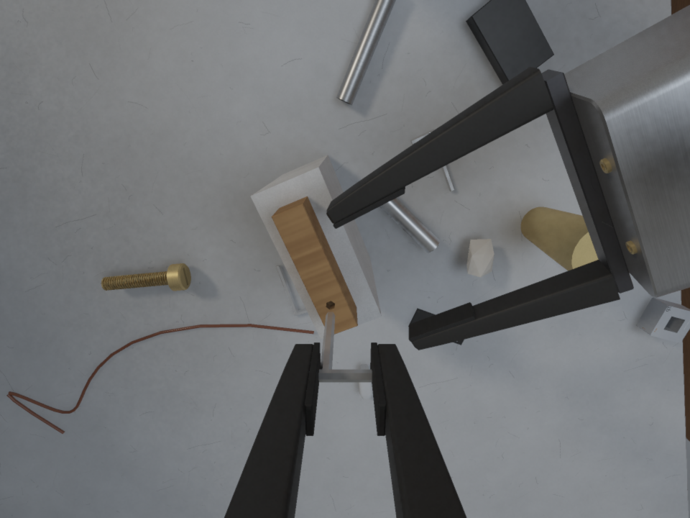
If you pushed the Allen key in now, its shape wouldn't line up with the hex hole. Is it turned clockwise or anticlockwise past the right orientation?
It's turned clockwise past it.

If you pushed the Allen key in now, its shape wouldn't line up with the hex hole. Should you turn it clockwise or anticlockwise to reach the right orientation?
Turn it anticlockwise.
